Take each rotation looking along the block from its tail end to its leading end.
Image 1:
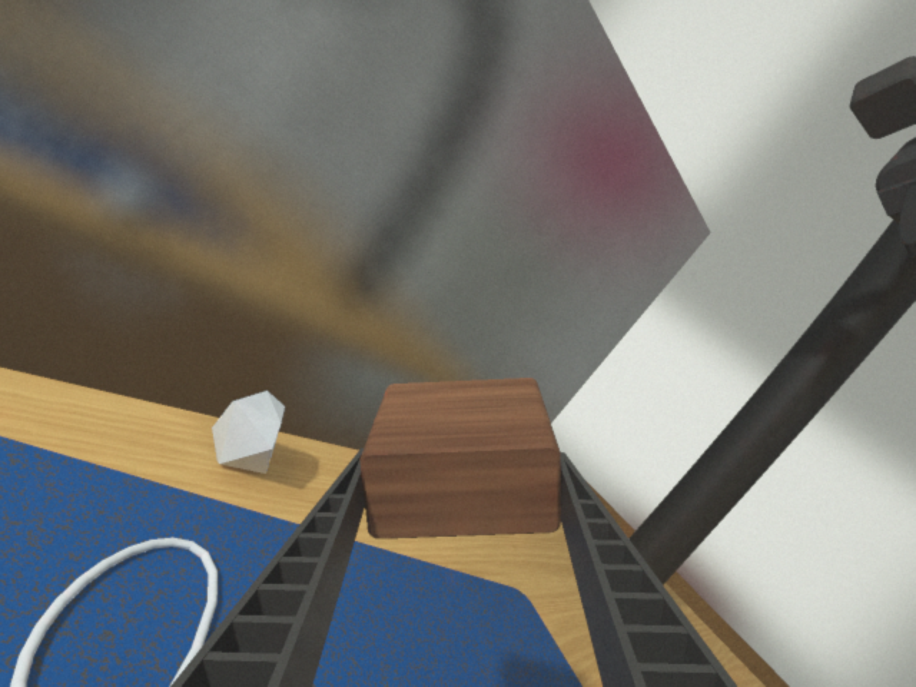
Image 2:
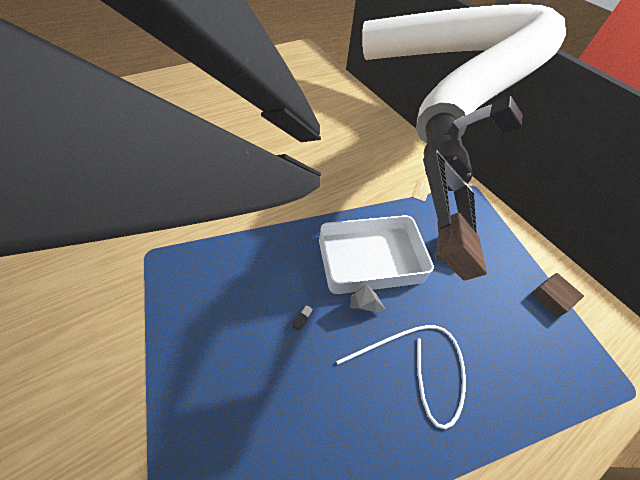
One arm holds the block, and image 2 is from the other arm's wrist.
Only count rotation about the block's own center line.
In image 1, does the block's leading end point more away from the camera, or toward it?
Away
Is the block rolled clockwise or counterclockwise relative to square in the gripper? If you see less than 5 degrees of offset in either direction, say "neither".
neither
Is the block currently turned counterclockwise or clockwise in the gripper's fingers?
Counterclockwise
